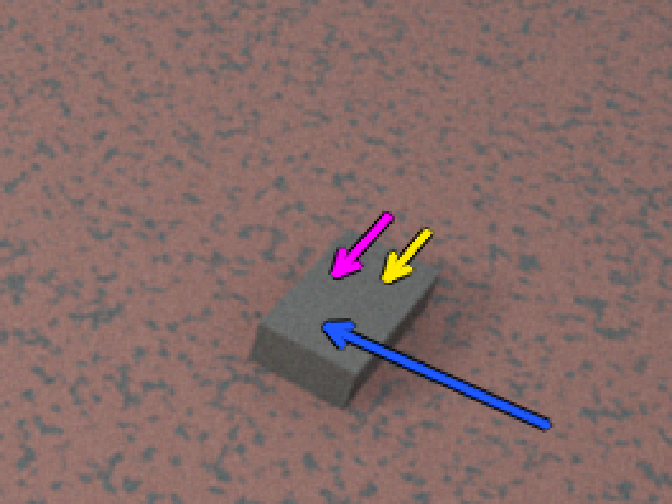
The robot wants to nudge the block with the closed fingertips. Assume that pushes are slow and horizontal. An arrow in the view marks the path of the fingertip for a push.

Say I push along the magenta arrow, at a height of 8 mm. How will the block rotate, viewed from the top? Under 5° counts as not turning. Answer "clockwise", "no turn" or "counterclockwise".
counterclockwise
